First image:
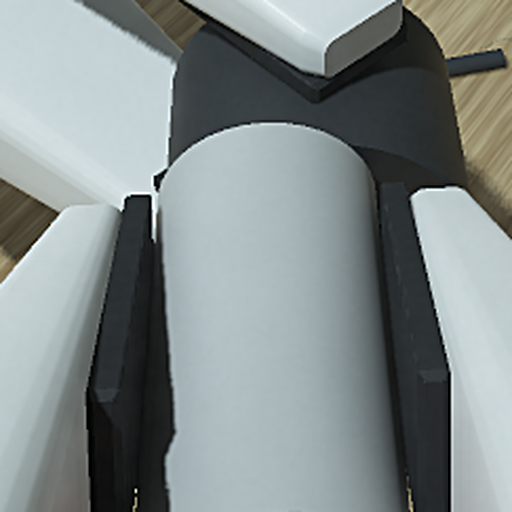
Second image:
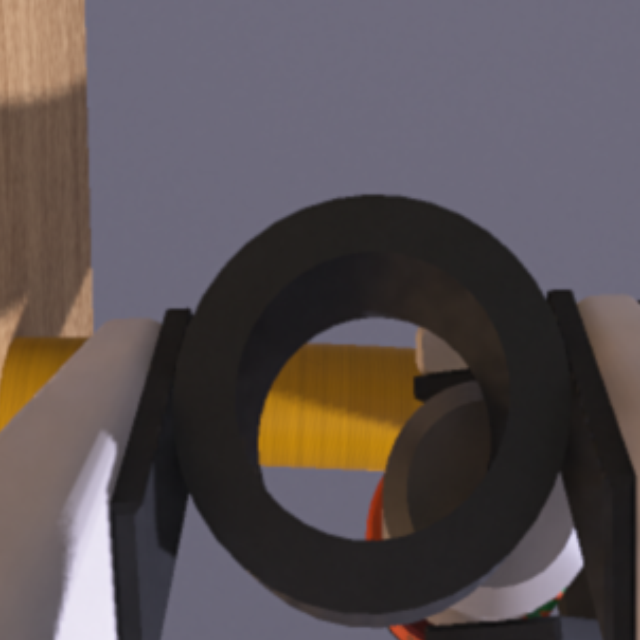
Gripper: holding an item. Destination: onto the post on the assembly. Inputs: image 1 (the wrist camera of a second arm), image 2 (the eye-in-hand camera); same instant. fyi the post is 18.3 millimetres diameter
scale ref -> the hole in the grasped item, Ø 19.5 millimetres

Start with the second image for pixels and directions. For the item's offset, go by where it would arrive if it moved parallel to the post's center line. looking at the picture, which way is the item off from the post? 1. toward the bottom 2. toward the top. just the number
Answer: 2
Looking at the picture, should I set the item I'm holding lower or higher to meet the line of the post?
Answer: lower
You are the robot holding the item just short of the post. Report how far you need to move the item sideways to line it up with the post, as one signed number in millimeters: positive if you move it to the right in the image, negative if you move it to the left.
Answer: +10 mm
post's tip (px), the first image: (267, 184)
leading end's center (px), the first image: (321, 258)
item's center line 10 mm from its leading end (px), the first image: (316, 172)
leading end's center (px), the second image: (375, 436)
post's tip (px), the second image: (492, 490)
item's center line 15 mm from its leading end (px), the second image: (373, 403)
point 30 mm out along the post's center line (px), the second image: (523, 429)
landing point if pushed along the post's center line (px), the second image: (375, 436)
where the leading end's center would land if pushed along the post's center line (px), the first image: (321, 259)
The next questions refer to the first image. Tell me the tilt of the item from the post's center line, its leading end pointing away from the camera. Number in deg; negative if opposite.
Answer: 0
